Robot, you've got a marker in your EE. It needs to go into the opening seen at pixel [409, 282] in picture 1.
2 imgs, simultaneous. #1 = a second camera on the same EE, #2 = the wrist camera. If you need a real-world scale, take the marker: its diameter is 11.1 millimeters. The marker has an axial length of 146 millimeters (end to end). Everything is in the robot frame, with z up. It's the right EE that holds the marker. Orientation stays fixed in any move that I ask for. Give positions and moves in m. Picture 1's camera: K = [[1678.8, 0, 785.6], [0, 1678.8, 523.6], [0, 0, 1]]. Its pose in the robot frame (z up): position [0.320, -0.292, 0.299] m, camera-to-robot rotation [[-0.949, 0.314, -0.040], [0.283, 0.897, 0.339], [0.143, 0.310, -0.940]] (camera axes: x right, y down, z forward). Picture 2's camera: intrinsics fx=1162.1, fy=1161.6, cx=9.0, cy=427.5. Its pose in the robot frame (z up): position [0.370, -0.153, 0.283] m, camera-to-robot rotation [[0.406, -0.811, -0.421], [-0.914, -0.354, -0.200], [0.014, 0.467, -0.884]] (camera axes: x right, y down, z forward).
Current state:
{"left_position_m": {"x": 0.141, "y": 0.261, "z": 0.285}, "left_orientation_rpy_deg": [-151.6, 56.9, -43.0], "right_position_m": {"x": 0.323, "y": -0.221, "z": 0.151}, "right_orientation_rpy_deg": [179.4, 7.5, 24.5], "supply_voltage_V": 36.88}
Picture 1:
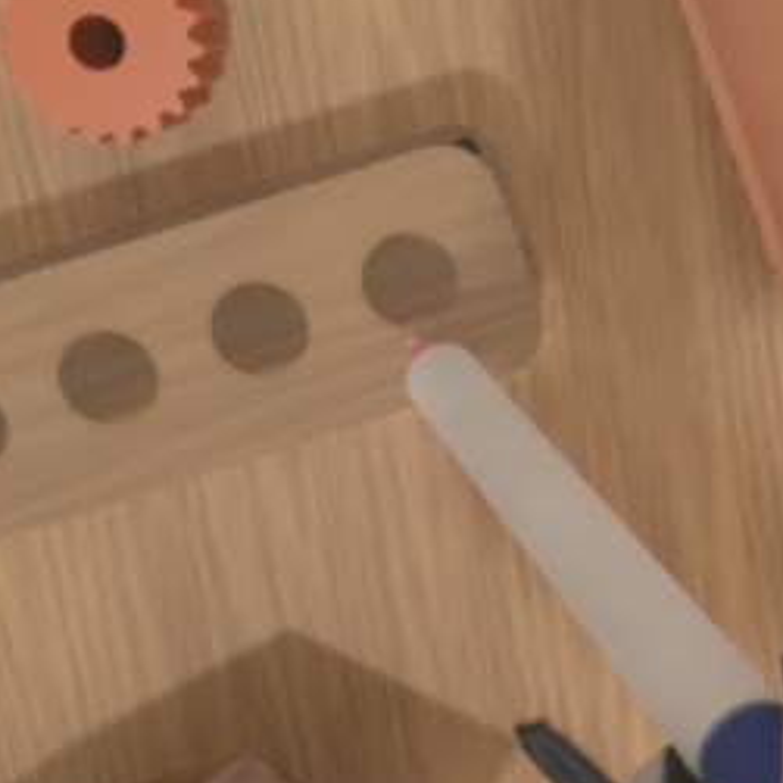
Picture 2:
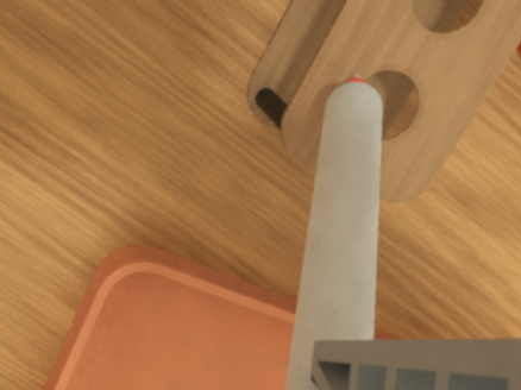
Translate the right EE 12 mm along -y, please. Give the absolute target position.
{"x": 0.323, "y": -0.233, "z": 0.151}
